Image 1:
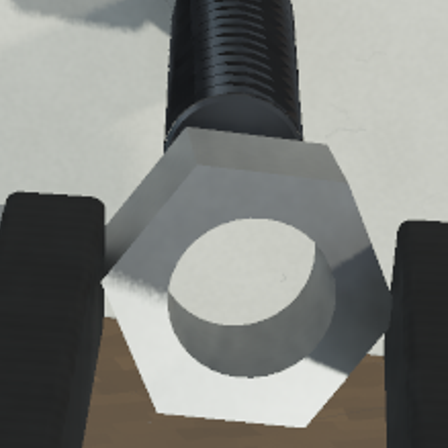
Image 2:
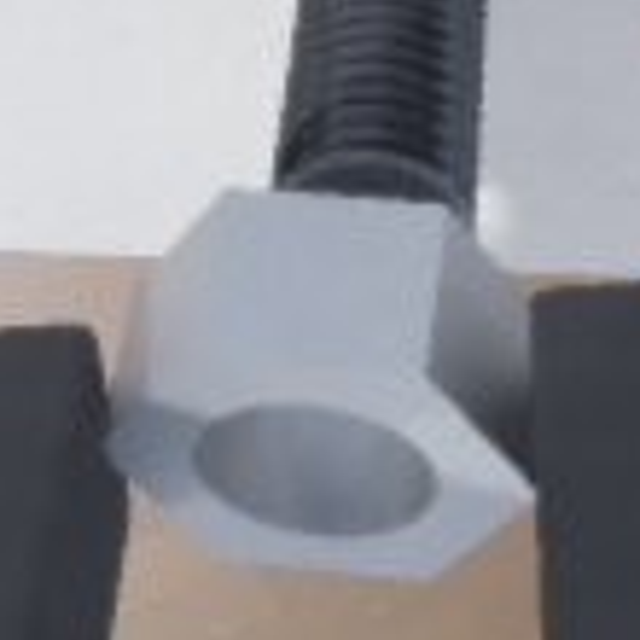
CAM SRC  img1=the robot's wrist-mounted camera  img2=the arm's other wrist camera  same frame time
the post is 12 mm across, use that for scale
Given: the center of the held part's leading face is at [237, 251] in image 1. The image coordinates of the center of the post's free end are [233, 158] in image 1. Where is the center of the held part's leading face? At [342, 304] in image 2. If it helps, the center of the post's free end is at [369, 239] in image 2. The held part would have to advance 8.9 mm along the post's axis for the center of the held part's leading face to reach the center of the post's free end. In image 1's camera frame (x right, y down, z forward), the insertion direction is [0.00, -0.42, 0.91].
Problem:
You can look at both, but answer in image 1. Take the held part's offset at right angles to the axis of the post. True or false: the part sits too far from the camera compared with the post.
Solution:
True
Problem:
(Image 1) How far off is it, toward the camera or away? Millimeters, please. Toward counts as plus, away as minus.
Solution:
-3 mm
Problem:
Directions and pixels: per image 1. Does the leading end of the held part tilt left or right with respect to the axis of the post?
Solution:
Left
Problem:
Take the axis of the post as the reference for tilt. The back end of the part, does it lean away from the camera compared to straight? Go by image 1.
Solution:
No
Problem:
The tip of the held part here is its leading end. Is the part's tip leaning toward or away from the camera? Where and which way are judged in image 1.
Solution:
It's leaning away from the camera.
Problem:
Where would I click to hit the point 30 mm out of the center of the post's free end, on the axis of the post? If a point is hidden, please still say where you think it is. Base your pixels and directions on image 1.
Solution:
[234, 375]
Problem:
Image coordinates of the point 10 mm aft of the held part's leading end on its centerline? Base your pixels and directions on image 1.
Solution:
[251, 298]
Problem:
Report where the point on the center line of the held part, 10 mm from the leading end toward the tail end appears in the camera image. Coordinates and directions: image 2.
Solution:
[315, 469]
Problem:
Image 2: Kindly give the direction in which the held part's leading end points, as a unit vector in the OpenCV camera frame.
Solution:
[0.14, -0.76, 0.64]
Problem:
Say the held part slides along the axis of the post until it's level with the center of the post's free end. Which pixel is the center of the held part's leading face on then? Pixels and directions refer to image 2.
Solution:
[354, 194]
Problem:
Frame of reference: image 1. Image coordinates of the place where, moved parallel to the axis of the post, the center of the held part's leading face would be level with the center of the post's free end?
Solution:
[236, 194]
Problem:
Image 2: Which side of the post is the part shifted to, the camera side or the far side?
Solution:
The camera side, 3 mm.
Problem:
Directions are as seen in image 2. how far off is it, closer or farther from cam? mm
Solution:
closer, 3 mm
